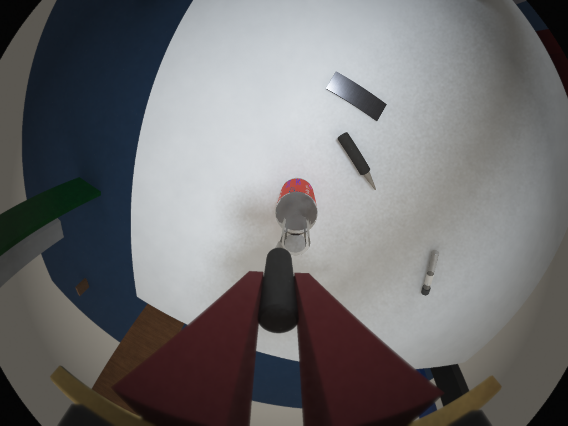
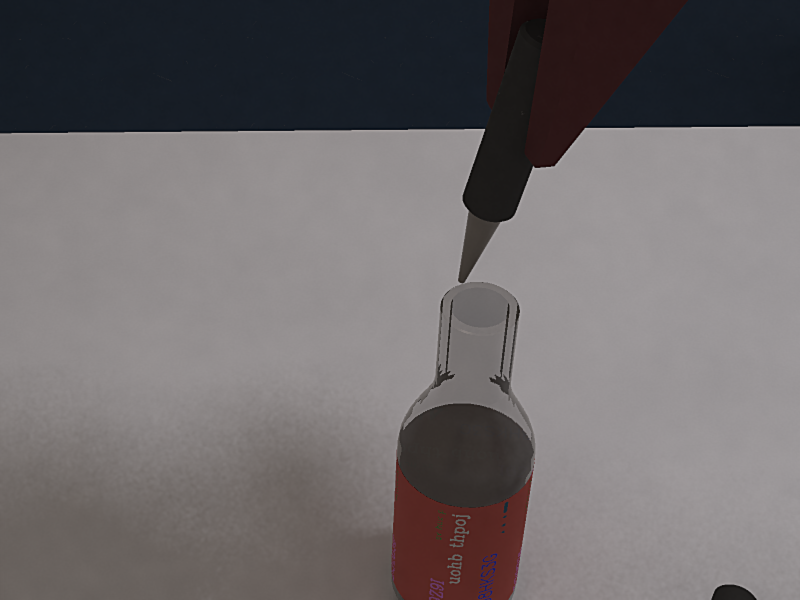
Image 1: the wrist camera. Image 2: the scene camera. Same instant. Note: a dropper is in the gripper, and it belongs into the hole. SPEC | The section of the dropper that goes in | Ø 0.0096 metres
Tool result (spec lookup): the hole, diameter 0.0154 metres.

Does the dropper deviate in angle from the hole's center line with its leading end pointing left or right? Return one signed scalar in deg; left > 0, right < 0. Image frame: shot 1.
4
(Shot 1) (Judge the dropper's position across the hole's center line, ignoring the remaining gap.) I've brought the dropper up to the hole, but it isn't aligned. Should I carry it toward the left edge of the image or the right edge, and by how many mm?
The right edge, 10.8 mm
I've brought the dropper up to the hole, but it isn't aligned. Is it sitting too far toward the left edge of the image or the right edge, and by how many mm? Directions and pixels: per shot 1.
The left edge, 10.8 mm
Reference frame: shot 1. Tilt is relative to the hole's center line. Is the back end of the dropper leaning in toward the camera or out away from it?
toward
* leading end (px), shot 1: (279,242)
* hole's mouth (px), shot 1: (295,243)
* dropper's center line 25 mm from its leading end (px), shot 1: (279,257)
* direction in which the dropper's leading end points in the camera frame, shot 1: [-0.02, -0.21, 0.98]
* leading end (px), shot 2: (461,280)
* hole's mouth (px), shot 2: (480,307)
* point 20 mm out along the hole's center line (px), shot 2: (486,248)
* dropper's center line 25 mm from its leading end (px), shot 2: (487,208)
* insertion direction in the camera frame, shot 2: [-0.03, 0.74, 0.67]
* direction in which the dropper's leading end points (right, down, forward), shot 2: [-0.23, 0.72, 0.65]
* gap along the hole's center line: 0.3 mm
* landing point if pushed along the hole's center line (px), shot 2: (461,281)
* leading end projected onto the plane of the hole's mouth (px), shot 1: (279,242)
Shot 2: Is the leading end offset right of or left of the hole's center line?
left
